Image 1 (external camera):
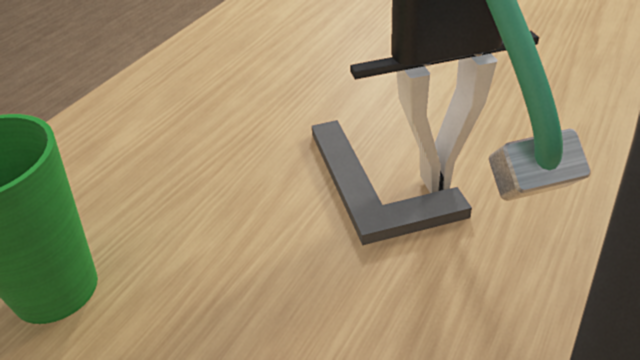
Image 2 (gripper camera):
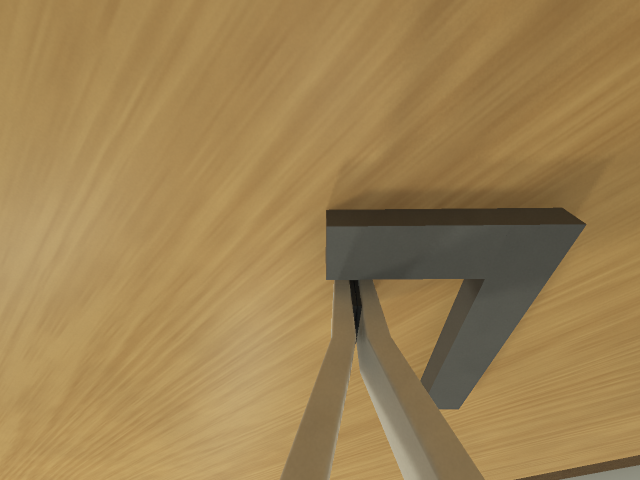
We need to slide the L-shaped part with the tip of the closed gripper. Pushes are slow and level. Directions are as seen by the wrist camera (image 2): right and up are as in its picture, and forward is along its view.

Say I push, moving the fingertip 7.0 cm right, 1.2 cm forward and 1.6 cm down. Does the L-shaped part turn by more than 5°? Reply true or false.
false
